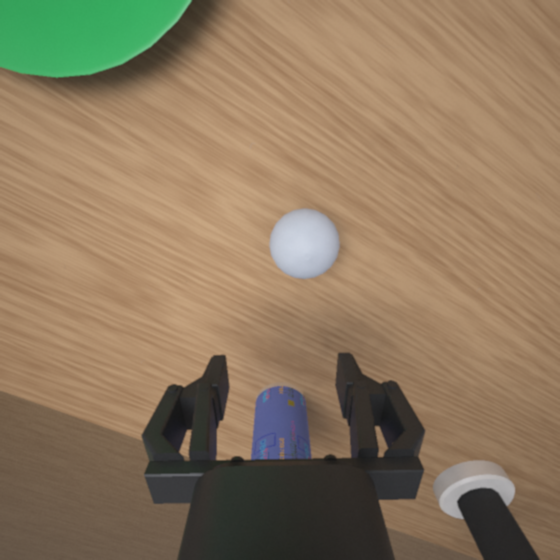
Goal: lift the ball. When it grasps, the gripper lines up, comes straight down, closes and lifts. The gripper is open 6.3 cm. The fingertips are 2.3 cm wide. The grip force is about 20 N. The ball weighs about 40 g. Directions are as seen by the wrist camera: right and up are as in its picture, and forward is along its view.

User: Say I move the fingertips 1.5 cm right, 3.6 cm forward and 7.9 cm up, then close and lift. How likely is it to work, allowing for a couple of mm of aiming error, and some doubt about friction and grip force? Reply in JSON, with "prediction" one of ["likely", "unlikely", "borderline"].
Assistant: {"prediction": "borderline"}
